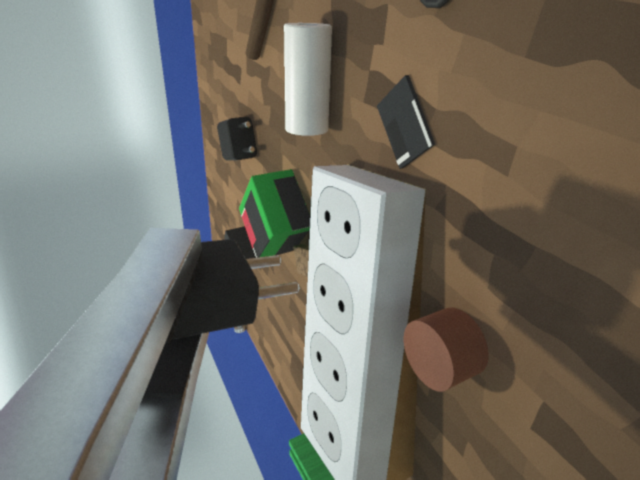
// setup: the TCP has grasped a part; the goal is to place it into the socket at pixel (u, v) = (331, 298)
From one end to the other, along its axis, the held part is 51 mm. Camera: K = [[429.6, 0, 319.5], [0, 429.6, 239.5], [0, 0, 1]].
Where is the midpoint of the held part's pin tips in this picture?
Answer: (288, 273)
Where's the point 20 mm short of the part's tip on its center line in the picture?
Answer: (241, 279)
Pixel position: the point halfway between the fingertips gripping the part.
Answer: (182, 279)
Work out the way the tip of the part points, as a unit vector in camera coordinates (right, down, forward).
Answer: [0.88, -0.10, 0.46]
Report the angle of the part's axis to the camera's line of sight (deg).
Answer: 67°
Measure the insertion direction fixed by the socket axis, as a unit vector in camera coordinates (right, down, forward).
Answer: [0.88, -0.12, 0.47]
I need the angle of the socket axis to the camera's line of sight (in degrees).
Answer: 62°
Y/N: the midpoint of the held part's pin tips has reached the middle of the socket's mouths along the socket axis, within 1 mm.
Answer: no
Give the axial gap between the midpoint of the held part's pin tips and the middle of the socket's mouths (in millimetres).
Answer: 37.2 mm
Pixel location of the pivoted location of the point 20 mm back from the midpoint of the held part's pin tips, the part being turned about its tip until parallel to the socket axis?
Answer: (241, 280)
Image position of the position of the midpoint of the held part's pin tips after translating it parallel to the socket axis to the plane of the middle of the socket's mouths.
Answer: (363, 260)
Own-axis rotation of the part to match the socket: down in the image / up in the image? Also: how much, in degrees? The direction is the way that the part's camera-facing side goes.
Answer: up, 14°
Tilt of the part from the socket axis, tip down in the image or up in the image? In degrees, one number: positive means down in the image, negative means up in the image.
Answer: 1
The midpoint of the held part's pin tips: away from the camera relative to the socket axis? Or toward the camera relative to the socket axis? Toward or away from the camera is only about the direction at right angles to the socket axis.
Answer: toward
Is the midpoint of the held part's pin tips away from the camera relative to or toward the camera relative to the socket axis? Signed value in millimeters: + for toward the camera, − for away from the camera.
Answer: 35.9
